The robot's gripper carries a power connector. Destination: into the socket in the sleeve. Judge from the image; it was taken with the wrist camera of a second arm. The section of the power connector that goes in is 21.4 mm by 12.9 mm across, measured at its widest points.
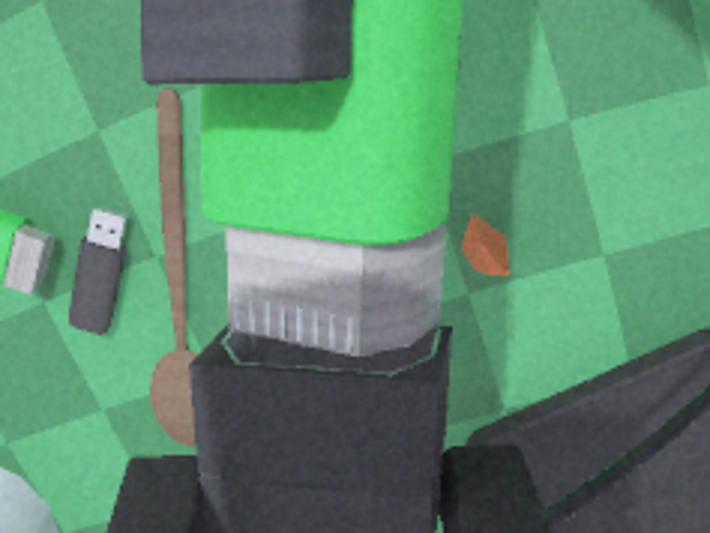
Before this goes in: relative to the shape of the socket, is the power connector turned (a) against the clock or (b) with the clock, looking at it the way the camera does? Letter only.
b
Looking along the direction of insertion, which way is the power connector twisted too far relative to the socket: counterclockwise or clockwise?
clockwise
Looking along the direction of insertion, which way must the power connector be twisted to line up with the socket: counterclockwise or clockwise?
counterclockwise
